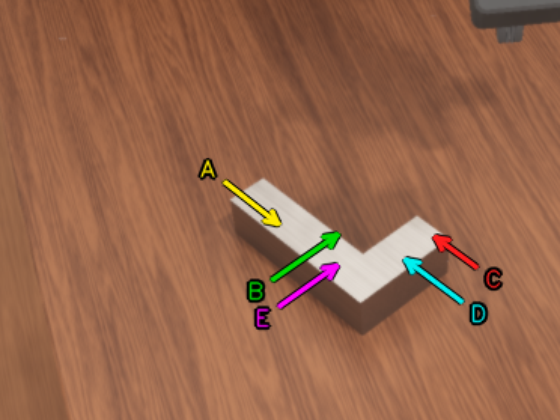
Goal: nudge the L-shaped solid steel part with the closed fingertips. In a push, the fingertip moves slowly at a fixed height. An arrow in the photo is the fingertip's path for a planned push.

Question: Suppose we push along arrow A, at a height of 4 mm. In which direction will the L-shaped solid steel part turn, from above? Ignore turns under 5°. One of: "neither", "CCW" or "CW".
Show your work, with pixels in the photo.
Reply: The push goes from [225, 182] to [277, 223].
In the photo, it goes mostly right.
The center of mass is at [337, 257]. Projected to the push's height, it's at [338, 269].
The push's line passes through the center of mass.
Pushing right, through the center of mass, slides it with almost no turn.
Answer: neither
